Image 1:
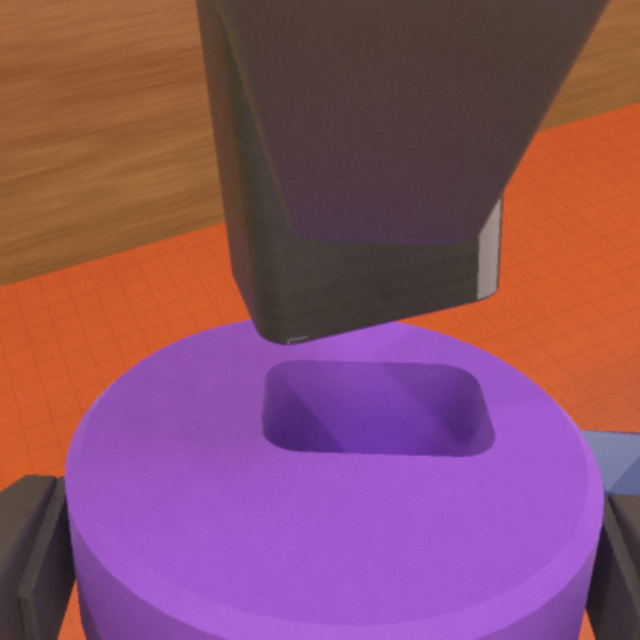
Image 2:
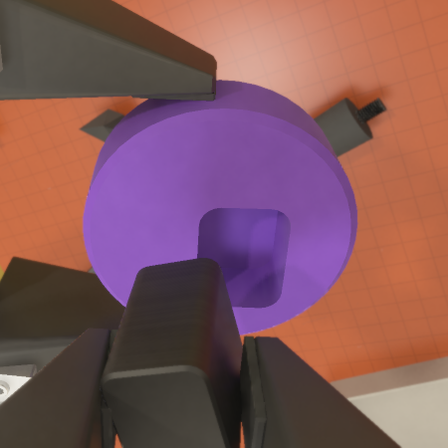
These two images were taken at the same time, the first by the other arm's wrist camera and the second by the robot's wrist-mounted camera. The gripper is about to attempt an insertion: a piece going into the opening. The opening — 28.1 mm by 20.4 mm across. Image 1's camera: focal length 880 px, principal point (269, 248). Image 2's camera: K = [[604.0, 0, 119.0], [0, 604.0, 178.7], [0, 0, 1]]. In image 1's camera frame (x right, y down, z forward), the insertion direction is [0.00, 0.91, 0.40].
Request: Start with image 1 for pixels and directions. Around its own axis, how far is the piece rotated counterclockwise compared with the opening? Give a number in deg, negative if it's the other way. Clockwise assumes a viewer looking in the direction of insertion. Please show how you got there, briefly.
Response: Across its leading end, its midline runs from (250, 305) to (466, 256)
Matched to the opening, that would run from (247, 286) to (477, 274)
So it's rolled about 17° counterclockwise
=> 17
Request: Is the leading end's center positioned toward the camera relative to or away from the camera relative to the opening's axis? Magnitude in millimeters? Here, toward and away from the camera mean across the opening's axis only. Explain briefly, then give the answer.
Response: Image 1: leading end at (360, 280), opening at (374, 404)
Image 2: leading end at (190, 313), opening at (241, 260)
Let g be the gap along the axis, d the offset away from image 1's camera, and s the offset to the right in image 1
s ≈ -2.3 mm
In image 1 it looks 12.3 mm out along the axis: 0.83 g + 0.55 d + 0.01 s = 12.3
In image 2 it looks -11.4 mm across the axis (right is positive): 0.96 d - 0.29 s = -11.4
Solving: g = 23.2 mm, d = -12.6 mm
=> toward, 12.6 mm
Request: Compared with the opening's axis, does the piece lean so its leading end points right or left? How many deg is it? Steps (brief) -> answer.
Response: Leading end at (360, 280)
10 mm back along its center line: (357, 193)
If it were straight, that would be at (365, 188)
The difference has a component of 8.1 px left
At about 10.35 px/mm, that's 8.1 / 10.35 = 0.8 mm
Its back end leans asin(0.8 / 10) = 5° that way, so its leading end points right
=> right, 5°
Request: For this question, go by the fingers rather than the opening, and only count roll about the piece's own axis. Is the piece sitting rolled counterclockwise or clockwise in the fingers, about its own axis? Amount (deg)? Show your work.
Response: Across its leading end, its midline runs from (250, 305) to (466, 256)
Square in the fingers, that would run from (247, 286) to (477, 274)
So it's rolled about 17° counterclockwise
=> counterclockwise, 17°
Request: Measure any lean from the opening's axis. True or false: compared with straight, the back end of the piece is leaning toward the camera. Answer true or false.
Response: true
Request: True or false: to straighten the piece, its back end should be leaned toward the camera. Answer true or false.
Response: false
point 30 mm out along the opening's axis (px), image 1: (388, 178)
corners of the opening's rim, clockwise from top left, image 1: (266, 358), (473, 364), (503, 458), (257, 450)
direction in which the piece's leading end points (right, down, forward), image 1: [0.09, 0.86, 0.51]
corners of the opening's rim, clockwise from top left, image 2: (199, 207), (293, 209), (279, 308), (194, 305)
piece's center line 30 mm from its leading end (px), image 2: (170, 429)
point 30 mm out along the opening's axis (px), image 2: (256, 354)
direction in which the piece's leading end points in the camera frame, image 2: [0.21, -0.39, 0.90]
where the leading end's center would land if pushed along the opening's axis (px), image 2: (188, 246)
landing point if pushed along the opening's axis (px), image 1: (351, 465)
